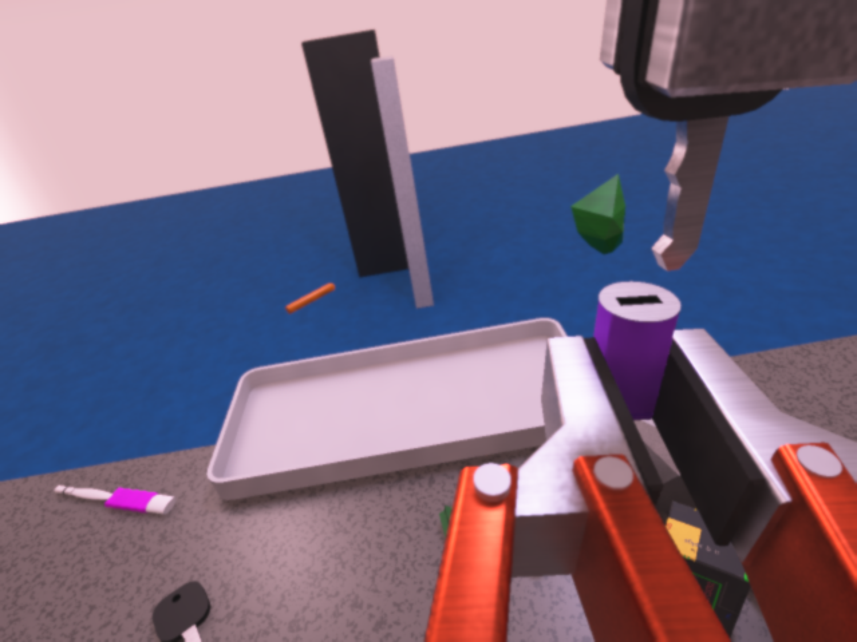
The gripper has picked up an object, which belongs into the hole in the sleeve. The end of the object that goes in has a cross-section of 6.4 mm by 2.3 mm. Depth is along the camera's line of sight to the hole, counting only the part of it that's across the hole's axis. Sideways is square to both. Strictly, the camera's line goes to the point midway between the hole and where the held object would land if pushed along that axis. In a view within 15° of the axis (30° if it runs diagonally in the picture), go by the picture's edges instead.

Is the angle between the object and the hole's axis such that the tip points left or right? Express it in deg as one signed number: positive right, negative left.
0.7

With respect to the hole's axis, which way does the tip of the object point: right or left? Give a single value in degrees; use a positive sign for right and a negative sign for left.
0.7

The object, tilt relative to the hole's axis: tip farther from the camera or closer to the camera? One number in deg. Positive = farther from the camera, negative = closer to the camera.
-1.4

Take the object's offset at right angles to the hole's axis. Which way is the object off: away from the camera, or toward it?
toward

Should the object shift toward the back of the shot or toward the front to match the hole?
Toward the back

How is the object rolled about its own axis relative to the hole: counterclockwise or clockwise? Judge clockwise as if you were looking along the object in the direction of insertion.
Counterclockwise

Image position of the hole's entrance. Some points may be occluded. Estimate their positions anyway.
[638, 300]

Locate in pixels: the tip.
[668, 266]

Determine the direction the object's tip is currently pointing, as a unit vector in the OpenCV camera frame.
[0.07, 0.85, 0.53]

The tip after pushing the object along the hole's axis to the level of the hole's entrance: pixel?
[659, 308]

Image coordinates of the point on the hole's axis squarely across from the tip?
[646, 260]

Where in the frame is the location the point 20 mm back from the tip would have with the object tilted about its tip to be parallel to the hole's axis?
[700, 128]
